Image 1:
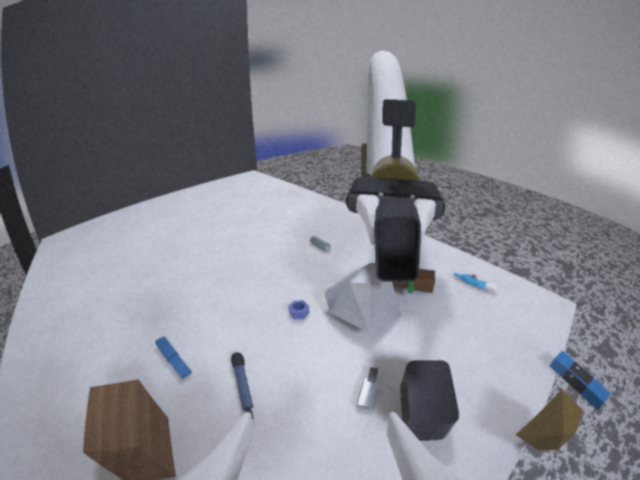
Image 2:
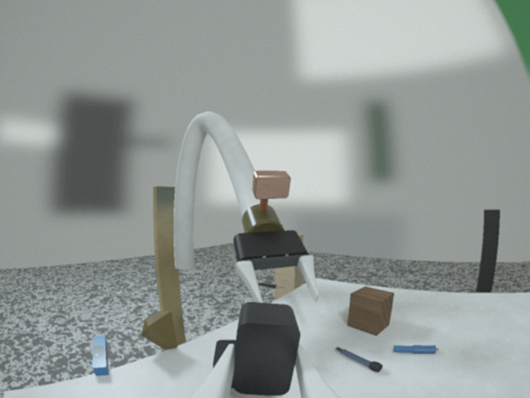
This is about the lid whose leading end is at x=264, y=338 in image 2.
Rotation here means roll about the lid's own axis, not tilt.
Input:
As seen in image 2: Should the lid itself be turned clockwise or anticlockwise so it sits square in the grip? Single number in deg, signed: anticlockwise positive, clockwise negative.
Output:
+5
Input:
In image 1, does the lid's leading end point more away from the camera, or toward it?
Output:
toward
